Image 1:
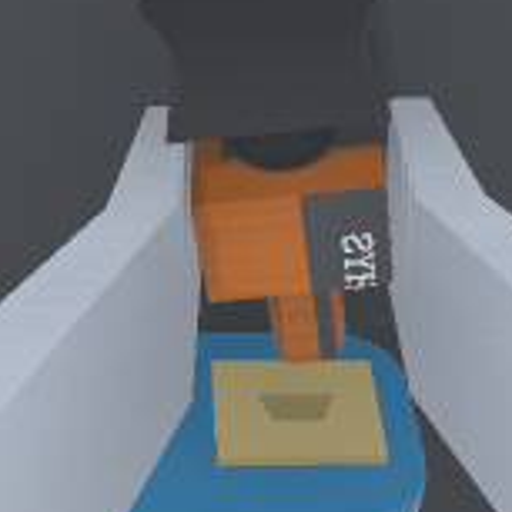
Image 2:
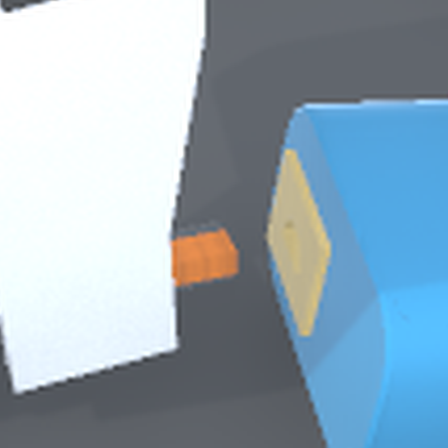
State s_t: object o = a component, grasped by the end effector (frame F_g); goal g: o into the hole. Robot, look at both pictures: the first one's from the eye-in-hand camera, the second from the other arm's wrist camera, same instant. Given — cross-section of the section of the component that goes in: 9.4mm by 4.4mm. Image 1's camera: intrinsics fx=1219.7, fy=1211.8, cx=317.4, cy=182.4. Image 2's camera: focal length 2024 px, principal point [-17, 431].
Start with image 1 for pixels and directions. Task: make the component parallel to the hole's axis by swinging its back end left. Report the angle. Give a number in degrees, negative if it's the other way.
-11.2
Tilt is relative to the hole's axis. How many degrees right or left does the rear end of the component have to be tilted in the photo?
11.2° right.
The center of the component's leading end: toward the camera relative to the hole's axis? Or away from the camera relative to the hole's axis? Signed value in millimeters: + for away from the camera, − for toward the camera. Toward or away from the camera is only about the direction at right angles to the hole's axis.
1.1
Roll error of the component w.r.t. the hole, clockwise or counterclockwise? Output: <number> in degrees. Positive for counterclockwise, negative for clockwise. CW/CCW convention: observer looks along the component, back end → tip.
-3.3
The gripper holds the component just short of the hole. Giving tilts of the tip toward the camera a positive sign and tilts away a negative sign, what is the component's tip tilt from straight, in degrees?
-2.0°
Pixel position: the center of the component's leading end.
[311, 350]
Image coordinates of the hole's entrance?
[297, 406]
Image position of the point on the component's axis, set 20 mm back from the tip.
[295, 231]
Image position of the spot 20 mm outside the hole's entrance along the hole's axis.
[313, 294]
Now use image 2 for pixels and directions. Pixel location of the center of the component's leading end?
[225, 246]
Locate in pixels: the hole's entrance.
[292, 242]
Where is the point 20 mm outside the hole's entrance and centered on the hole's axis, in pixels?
[155, 249]
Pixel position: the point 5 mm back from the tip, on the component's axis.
[193, 252]
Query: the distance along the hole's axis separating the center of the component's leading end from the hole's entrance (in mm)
9.4 mm
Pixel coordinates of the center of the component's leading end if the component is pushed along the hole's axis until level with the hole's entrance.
[289, 243]
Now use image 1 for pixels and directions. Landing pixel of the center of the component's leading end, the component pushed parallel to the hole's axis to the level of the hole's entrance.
[303, 401]
